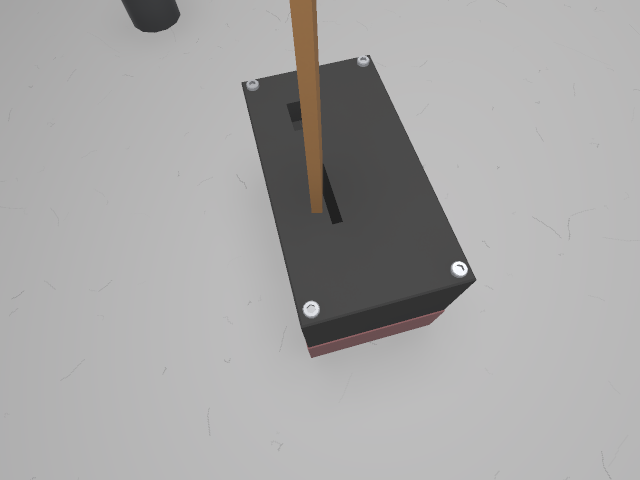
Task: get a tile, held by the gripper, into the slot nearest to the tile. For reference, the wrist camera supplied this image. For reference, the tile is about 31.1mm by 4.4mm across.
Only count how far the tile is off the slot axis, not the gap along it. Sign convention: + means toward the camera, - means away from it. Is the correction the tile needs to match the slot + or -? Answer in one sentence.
The correction is +.
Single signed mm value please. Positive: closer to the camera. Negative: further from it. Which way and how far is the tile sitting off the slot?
-2
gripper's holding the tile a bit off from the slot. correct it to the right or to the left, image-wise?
to the right
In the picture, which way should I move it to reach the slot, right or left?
right
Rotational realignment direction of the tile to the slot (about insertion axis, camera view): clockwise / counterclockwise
counterclockwise
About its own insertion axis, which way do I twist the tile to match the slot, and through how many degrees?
Counterclockwise, through 15 degrees.
